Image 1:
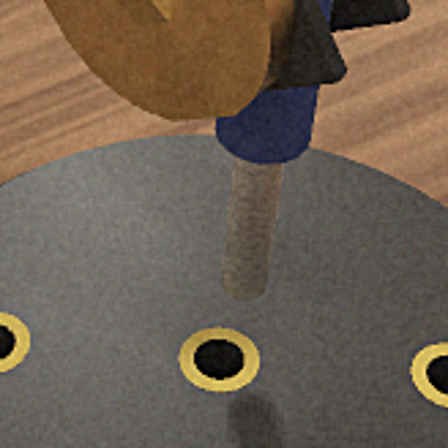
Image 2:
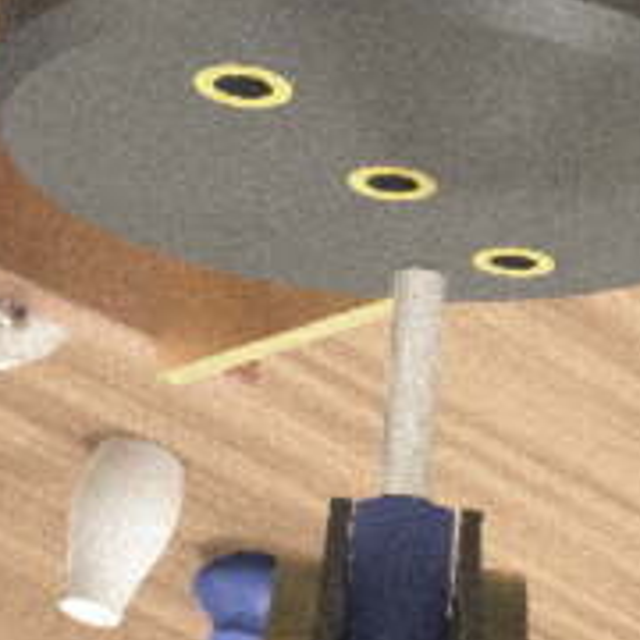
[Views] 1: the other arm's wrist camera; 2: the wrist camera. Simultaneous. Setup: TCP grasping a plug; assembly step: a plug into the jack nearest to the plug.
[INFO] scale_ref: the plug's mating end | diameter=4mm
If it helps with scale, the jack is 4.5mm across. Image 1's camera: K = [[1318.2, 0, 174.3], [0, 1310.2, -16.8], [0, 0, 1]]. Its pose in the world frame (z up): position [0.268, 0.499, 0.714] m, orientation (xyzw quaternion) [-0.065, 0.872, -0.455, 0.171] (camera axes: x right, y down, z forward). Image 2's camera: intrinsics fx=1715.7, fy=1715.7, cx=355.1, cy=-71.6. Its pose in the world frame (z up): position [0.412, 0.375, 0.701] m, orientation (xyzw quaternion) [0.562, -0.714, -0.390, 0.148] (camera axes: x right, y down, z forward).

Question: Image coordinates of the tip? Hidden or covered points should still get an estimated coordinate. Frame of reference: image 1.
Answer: (243, 287)
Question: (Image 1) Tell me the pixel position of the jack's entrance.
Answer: (219, 359)
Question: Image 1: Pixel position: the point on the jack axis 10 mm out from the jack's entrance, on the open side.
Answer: (223, 279)
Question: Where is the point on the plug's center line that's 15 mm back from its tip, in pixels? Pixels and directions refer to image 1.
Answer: (259, 159)
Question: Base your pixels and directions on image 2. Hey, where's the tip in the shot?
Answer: (420, 268)
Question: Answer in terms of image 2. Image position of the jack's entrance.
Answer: (392, 183)
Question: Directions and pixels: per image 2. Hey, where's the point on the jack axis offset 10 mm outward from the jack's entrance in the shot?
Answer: (381, 304)
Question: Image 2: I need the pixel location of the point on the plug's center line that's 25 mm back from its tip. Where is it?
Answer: (397, 608)
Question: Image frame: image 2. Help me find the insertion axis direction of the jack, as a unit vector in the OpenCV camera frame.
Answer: [0.09, -0.87, 0.48]
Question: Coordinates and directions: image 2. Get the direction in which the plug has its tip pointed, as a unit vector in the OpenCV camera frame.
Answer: [0.08, -0.89, 0.45]
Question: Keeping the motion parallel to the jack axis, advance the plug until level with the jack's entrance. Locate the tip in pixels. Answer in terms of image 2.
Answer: (427, 187)
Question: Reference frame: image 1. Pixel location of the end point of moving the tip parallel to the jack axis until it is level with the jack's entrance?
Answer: (239, 340)
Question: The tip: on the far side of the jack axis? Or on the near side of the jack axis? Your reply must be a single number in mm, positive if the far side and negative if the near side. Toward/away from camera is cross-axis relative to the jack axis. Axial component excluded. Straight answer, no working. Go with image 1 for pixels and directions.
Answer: 2.3
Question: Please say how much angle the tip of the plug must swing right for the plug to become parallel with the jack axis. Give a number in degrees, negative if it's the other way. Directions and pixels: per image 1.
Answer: 2
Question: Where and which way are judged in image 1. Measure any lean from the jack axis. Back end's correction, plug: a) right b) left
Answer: b
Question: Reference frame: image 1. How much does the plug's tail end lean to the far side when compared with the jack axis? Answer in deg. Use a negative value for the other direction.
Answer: -1
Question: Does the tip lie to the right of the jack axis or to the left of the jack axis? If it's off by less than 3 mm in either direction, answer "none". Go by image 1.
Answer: none
